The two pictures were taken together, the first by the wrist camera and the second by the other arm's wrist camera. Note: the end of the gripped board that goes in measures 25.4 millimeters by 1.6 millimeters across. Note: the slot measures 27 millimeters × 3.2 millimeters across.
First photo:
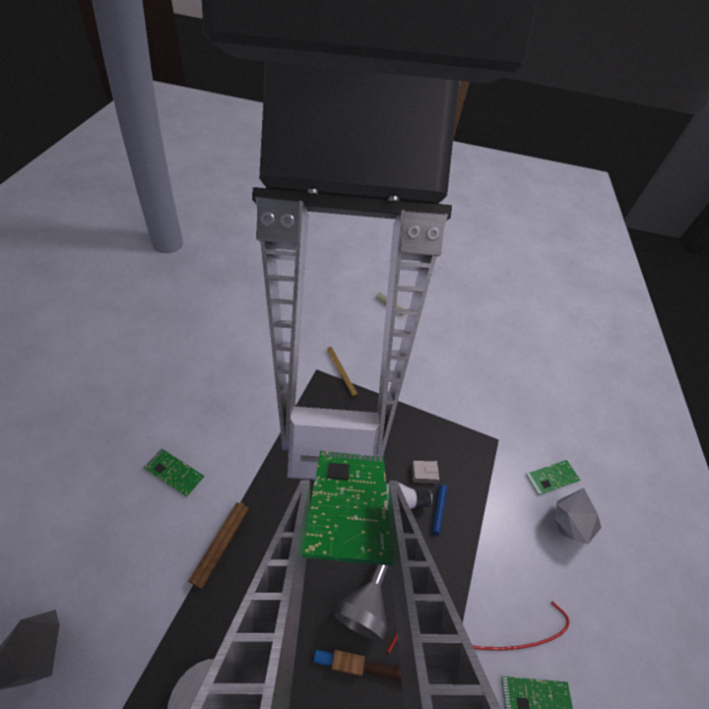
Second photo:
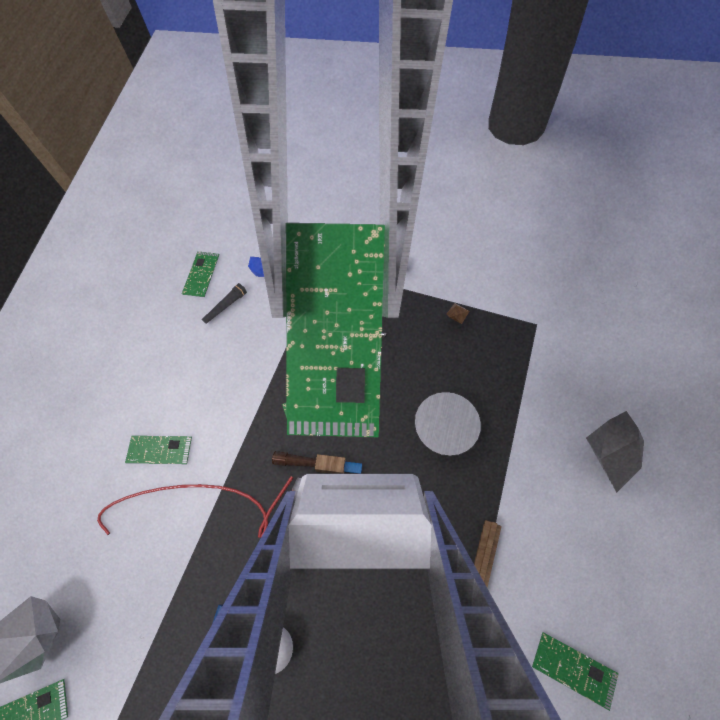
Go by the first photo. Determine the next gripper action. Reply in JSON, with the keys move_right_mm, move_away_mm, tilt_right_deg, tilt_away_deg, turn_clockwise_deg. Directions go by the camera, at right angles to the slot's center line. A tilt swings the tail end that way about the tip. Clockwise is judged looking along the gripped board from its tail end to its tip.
{"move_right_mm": -9.2, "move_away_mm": 15.6, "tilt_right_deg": 1, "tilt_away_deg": -2, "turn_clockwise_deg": -1}
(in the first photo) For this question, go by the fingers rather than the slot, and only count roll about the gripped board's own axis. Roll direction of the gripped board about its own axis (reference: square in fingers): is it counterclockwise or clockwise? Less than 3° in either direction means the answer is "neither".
Clockwise
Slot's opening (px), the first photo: [329, 460]
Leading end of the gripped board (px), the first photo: [351, 455]
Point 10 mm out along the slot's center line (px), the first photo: [328, 471]
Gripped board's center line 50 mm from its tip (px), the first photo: [348, 542]
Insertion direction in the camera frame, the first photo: [-0.01, -0.26, 0.96]
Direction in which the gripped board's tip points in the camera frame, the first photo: [0.01, -0.29, 0.96]
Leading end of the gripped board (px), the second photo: [332, 435]
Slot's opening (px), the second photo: [363, 487]
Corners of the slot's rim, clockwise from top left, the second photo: [322, 484], [404, 484], [405, 489], [321, 489]
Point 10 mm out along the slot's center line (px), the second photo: [363, 458]
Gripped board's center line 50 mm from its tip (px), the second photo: [335, 250]
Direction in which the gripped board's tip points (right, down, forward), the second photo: [-0.02, 0.99, 0.17]
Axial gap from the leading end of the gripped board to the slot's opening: 2.4 cm
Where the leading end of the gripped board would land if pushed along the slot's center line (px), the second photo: [333, 513]
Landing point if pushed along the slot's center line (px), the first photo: [351, 429]
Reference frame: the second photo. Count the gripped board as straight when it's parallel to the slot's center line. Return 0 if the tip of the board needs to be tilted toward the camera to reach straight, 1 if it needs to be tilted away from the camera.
1
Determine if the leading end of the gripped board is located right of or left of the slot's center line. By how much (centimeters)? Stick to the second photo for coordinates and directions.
Left, 0.9 cm
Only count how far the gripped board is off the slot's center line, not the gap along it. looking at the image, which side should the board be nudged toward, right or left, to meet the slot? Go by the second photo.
right
